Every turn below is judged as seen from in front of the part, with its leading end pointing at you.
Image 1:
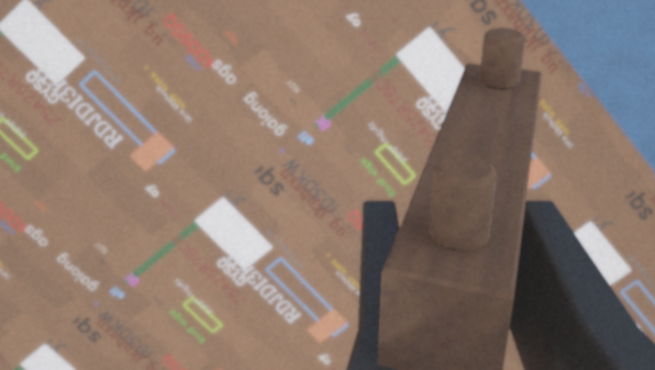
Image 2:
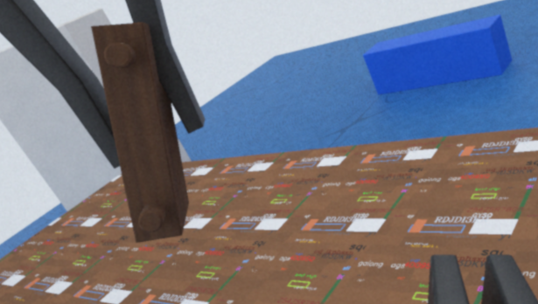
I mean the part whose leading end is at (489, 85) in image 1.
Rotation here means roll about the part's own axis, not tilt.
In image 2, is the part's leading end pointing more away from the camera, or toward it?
Toward
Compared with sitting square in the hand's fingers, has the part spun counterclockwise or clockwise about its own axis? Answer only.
Clockwise
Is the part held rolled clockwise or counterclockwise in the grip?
Clockwise
